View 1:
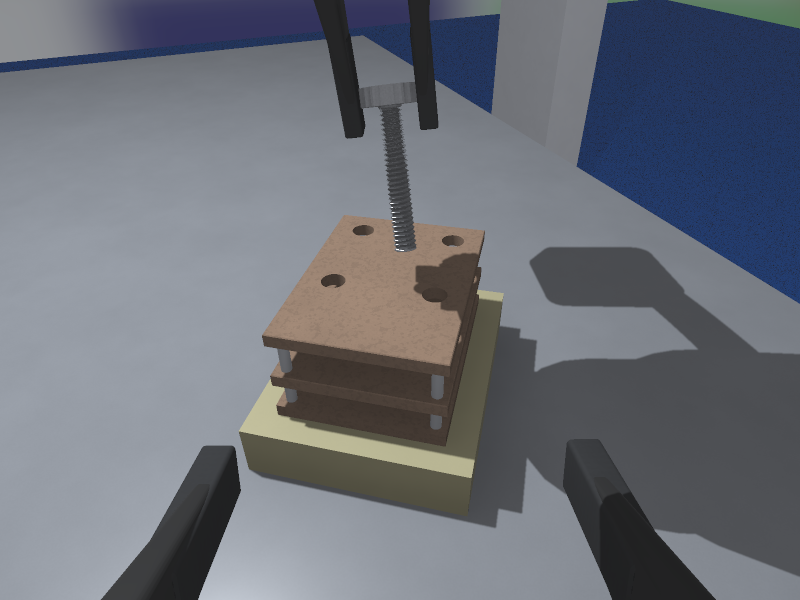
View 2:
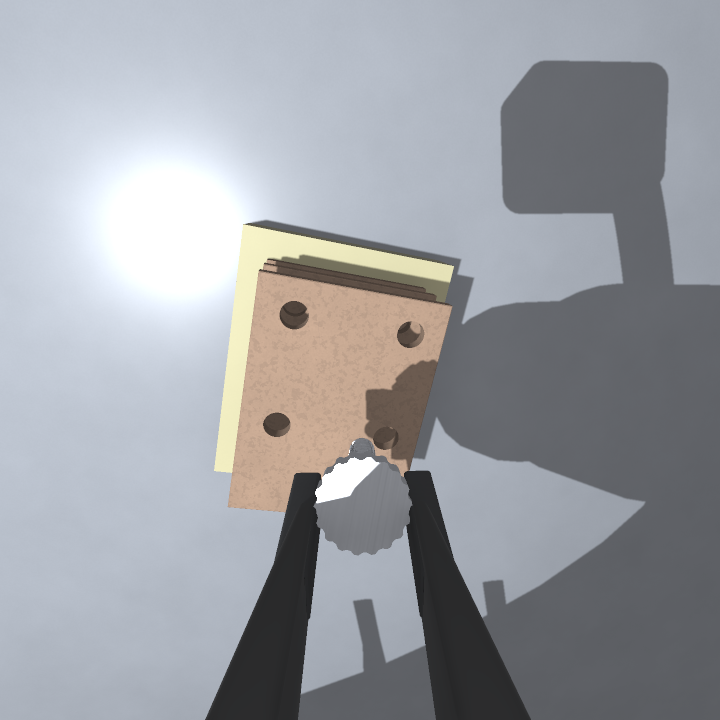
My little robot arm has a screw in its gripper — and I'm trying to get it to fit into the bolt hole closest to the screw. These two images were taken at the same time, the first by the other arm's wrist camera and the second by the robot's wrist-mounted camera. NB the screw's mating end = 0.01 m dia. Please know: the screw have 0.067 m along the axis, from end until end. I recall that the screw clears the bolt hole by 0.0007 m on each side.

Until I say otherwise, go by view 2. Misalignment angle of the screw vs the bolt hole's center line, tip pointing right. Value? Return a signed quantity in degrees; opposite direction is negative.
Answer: 1
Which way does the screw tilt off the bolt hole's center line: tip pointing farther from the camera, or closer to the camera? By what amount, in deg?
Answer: 19° farther
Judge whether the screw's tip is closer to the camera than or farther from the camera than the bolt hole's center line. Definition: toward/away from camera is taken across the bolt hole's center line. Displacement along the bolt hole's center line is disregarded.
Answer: Closer
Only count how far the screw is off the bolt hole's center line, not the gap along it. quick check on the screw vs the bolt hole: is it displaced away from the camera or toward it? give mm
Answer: toward the camera, 9.6 mm
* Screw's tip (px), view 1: [405, 249]
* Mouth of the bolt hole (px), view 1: [434, 294]
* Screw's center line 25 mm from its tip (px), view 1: [399, 191]
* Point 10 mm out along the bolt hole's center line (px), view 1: [435, 276]
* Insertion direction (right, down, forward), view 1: [0.01, 0.80, 0.60]
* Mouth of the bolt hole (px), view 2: [385, 438]
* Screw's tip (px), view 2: [361, 449]
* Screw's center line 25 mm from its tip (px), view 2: [362, 465]
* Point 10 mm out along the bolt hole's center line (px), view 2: [390, 449]
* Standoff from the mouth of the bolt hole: 19.6 mm
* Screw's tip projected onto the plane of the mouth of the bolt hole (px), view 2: [356, 427]
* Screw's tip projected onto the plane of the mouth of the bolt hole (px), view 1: [405, 286]
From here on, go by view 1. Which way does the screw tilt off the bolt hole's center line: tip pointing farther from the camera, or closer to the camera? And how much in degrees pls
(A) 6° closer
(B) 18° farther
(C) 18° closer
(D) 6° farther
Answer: C
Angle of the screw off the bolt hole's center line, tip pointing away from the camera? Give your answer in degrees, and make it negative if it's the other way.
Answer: -18
